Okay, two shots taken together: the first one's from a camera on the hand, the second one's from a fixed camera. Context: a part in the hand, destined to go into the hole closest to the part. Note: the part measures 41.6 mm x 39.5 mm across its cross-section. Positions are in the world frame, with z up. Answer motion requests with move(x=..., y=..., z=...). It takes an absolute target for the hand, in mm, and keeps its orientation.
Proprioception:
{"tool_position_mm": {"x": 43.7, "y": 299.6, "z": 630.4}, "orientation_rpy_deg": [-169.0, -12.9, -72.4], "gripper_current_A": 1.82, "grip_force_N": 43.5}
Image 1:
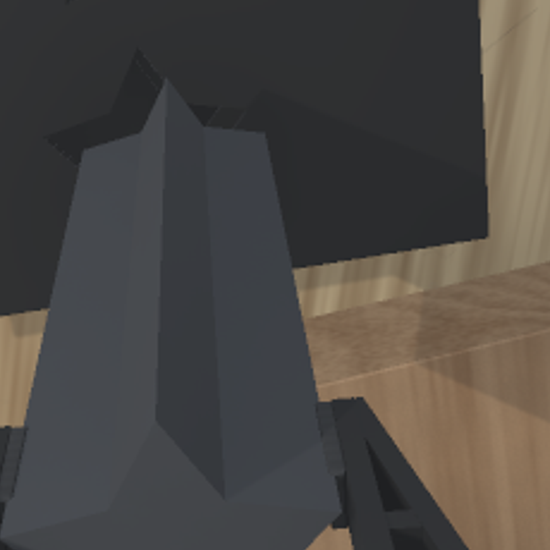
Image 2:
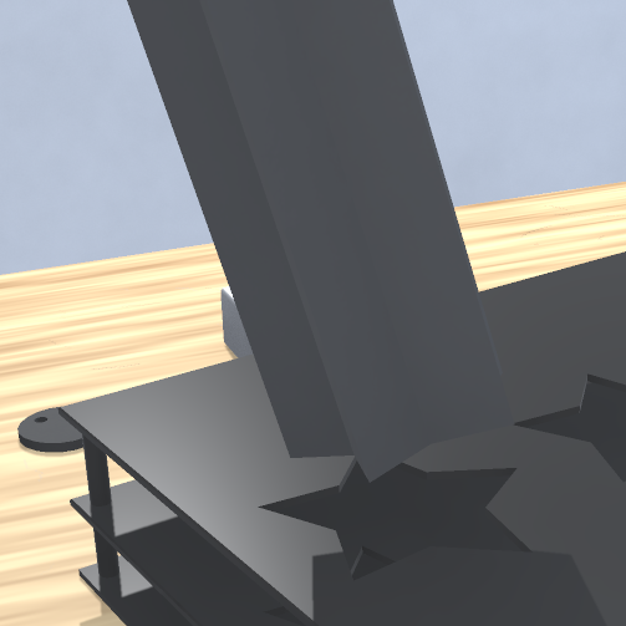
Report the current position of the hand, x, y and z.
{"x": 43.7, "y": 299.6, "z": 630.4}
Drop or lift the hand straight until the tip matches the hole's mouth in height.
move(x=43.7, y=299.6, z=612.5)
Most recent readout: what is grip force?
43.5 N
